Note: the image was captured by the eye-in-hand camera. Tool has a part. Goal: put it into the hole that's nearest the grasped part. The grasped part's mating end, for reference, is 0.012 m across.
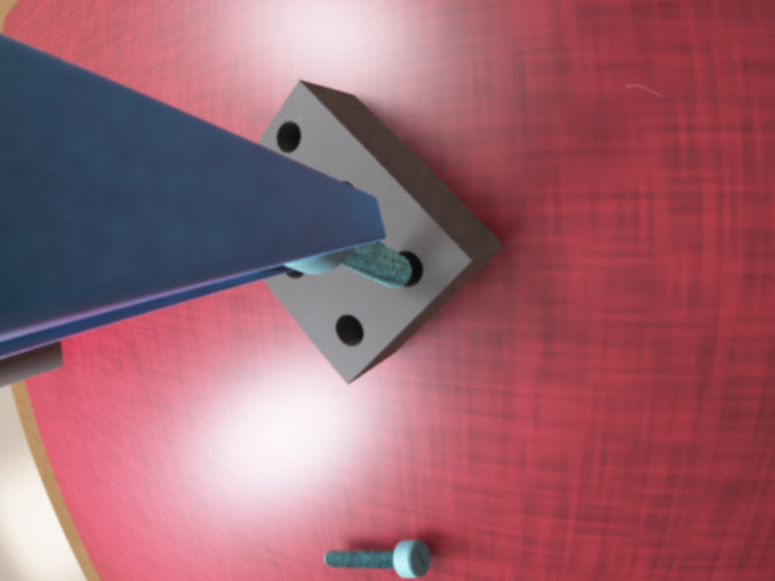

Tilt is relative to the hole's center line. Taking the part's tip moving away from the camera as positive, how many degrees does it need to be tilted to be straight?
-15°
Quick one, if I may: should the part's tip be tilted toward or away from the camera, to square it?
Toward
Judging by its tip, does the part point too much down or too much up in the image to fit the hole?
down
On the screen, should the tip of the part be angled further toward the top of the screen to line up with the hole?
Yes
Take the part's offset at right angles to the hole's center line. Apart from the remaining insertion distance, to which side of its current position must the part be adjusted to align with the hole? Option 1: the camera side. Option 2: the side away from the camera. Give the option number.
1
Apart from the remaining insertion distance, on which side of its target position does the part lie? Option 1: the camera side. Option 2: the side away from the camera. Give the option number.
2
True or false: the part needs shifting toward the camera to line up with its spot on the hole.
True
